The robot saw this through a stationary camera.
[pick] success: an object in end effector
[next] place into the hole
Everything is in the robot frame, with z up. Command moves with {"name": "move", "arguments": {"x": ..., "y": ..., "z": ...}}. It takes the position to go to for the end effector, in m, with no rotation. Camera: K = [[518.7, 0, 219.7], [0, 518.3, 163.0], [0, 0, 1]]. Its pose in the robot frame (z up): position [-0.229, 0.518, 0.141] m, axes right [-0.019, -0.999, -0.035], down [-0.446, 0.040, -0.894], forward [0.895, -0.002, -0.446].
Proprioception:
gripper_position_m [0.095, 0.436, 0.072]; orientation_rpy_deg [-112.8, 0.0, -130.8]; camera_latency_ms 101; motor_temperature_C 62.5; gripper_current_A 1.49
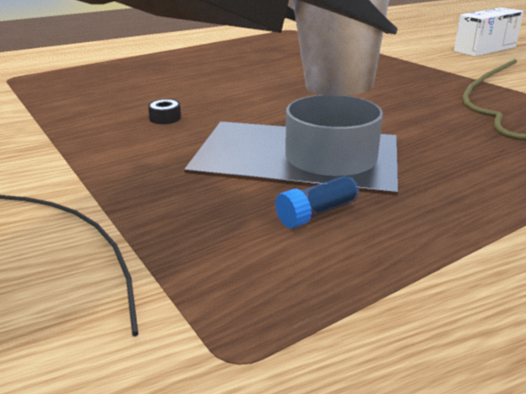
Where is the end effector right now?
[0.095, 0.436, 0.072]
